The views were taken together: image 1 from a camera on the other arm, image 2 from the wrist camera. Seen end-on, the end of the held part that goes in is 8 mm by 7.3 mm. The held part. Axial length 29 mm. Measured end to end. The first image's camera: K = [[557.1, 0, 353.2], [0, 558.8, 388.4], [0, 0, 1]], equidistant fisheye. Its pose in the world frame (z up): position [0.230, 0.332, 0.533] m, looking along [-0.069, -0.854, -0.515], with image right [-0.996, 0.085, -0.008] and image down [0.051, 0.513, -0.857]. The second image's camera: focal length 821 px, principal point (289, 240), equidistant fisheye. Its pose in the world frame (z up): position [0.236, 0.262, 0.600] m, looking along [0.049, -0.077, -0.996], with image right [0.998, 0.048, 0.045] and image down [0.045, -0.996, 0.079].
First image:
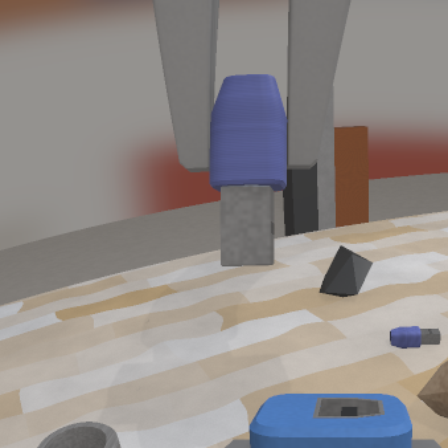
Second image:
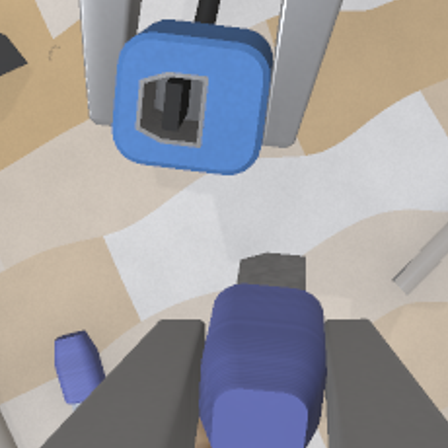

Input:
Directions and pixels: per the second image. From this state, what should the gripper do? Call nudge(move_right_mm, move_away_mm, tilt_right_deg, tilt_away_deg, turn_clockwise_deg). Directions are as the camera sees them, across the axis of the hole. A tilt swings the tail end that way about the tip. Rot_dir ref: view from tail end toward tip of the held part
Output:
nudge(-17.5, -12.2, 0, 0, 2)
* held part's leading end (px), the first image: (248, 265)
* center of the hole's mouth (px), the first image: (349, 407)
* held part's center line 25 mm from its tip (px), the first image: (250, 107)
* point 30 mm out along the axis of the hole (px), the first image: (349, 174)
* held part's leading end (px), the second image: (270, 283)
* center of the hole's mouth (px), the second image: (170, 108)
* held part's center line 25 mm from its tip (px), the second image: (261, 402)
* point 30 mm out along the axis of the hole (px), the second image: (127, 176)
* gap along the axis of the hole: 18.4 mm
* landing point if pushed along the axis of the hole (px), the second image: (273, 227)
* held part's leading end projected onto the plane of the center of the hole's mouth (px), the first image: (252, 382)
